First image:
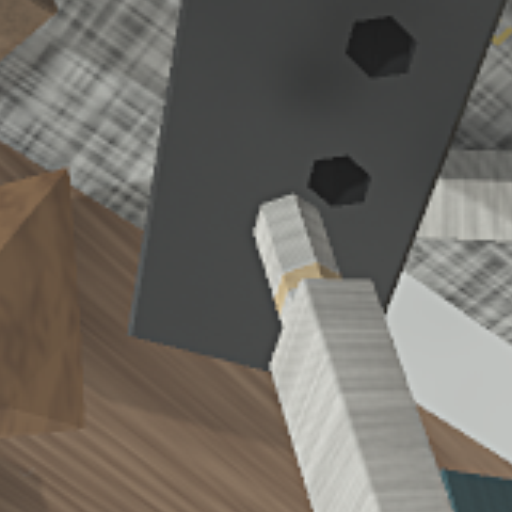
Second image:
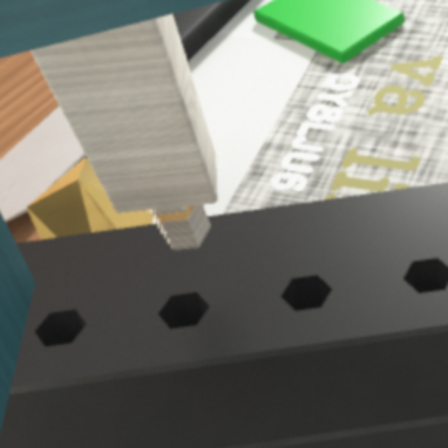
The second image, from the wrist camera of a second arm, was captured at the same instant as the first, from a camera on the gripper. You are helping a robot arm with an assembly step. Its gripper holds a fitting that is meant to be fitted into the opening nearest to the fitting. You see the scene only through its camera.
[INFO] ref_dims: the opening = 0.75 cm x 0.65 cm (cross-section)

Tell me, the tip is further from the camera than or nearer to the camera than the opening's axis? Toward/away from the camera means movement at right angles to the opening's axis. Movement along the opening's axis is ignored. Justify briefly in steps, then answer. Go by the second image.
The second image: tip at (186, 229), opening at (183, 310)
The first image: tip at (284, 218), opening at (339, 181)
Let g be the gap along the axis, d the offset away from the second image's camera, and s the offset to the right in the second image
s ≈ 3.3 mm
In the second image it looks 10.7 mm out along the axis: 0.7 g + 0.72 d - 0.01 s = 10.7
In the first image it looks -5.0 mm across the axis (right is positive): -1.0 d - 0.08 s = -5.0
Solving: g = 10.5 mm, d = 4.7 mm
So: Further

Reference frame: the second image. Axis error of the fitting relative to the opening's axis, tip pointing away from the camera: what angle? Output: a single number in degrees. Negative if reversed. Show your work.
If it were straight, the fitting would be seen about 48° from end-on
It's seen about 27° from end-on
Its tail end leans 48 - 27 = 21° nearer to the camera, so its tip points further from the camera
So: 21

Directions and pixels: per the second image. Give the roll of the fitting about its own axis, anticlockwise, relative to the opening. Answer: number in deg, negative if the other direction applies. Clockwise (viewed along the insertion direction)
-2

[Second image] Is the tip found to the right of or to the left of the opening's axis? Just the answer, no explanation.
Right
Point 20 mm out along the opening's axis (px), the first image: (319, 312)
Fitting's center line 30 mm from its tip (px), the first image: (360, 450)
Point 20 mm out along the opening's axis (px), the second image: (154, 207)
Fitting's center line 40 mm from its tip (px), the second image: (121, 73)
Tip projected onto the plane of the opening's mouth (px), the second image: (199, 281)
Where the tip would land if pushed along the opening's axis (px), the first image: (296, 151)
